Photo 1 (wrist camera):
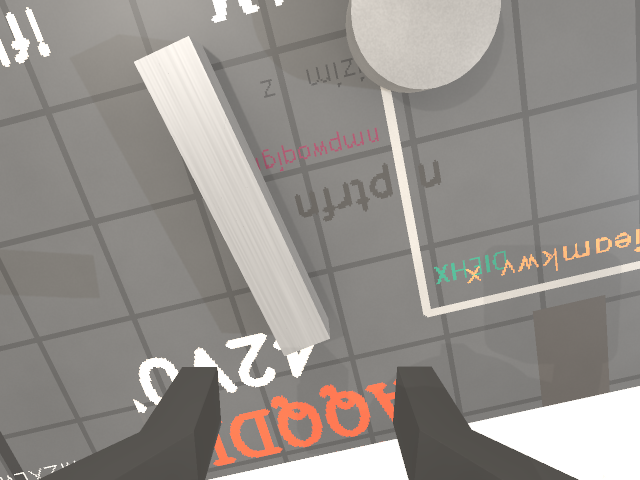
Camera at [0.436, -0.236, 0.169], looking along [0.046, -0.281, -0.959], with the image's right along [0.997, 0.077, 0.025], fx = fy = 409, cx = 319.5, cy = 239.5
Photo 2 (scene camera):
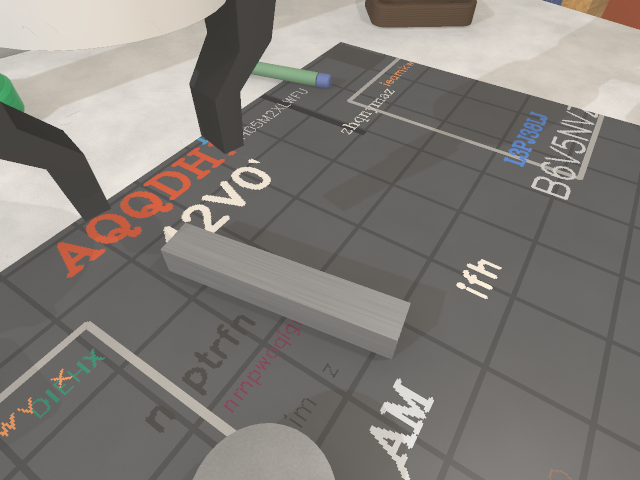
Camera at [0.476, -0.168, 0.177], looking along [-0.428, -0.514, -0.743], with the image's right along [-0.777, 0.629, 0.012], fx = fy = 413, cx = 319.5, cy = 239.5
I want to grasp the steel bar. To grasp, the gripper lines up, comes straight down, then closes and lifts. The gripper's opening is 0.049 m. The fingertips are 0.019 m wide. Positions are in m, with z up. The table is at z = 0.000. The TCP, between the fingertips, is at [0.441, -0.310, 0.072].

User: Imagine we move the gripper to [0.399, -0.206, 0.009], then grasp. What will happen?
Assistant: A finger catches its edge, and pushes it aside.

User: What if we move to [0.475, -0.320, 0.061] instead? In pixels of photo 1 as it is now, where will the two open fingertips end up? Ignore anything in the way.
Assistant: [333, 407] and [488, 406]

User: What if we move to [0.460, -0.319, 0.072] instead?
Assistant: [284, 427] and [454, 425]

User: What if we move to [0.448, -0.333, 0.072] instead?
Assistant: [242, 465] and [407, 464]
